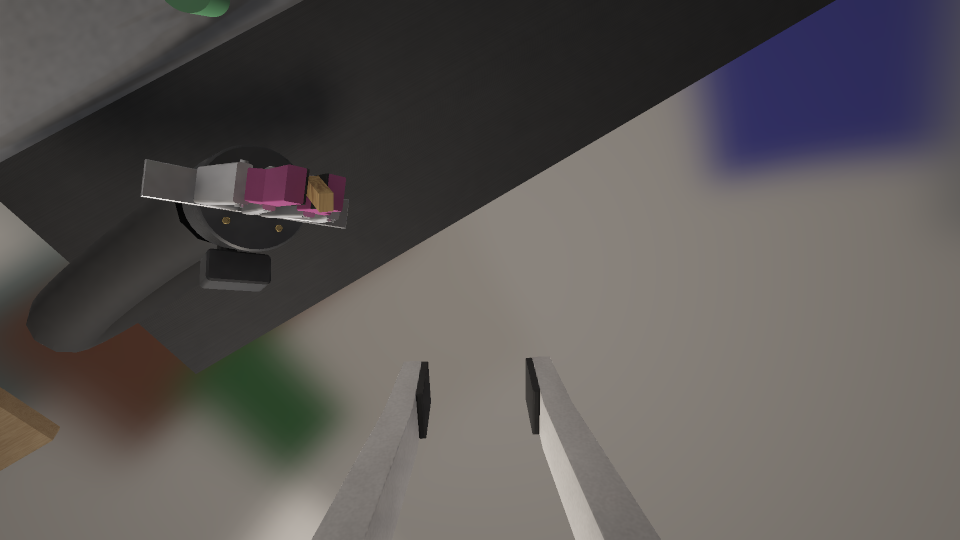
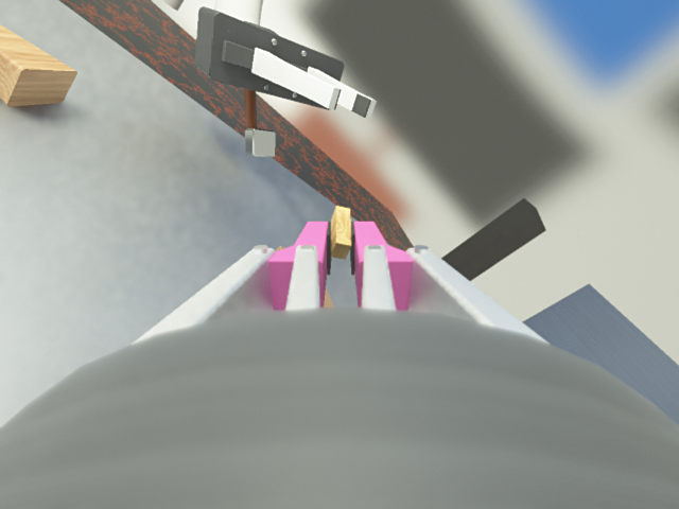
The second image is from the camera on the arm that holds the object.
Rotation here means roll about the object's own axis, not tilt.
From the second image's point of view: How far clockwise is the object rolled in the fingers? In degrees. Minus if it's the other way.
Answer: 16.2

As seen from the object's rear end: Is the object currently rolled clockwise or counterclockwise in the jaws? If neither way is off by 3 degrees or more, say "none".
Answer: Clockwise
